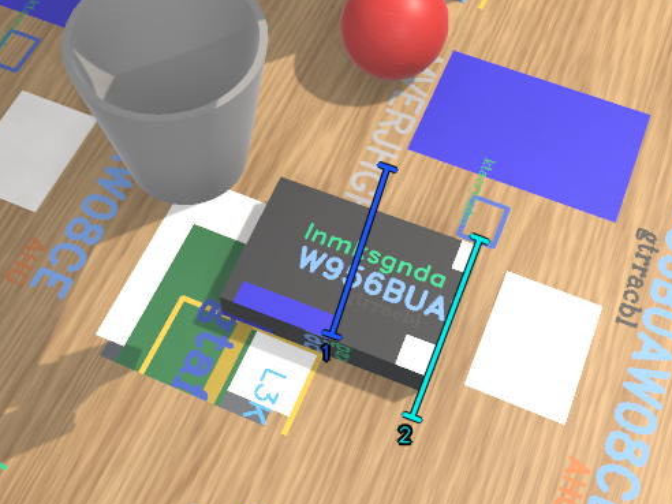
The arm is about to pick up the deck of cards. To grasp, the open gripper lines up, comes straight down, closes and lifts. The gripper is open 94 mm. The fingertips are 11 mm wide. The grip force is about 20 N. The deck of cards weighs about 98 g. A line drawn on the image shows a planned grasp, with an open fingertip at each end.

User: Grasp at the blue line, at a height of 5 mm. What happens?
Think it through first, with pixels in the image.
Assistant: Open fingertips: (331, 335) and (387, 167)
Way in: a finger hits the deck of cards at (321, 319).
Answer: A finger hits the deck of cards on the way in.
